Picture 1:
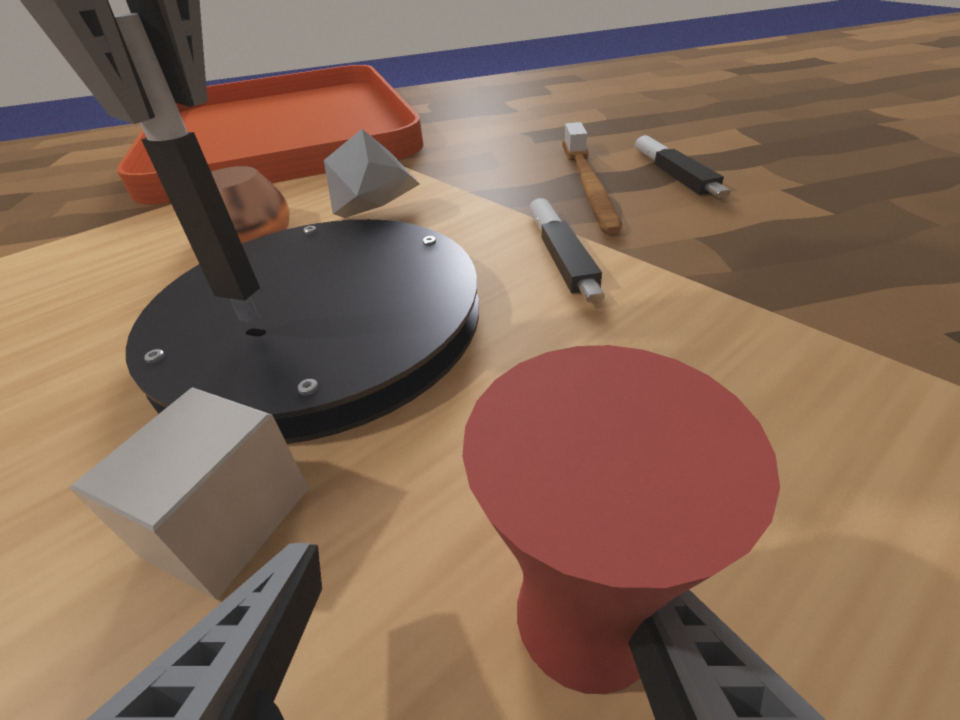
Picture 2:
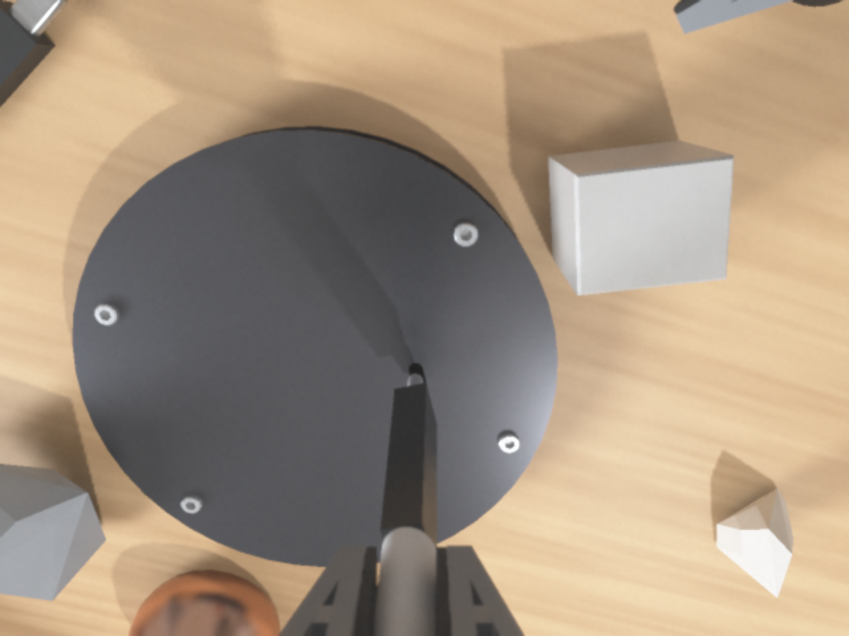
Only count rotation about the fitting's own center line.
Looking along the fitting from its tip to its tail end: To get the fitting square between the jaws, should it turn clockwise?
no
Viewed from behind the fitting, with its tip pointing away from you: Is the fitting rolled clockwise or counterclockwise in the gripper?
counterclockwise
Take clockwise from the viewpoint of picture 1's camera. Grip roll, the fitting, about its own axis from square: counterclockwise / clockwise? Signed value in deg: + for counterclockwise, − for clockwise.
12.9
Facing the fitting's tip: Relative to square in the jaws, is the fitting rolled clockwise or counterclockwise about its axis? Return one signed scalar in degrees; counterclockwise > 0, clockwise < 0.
-12.9
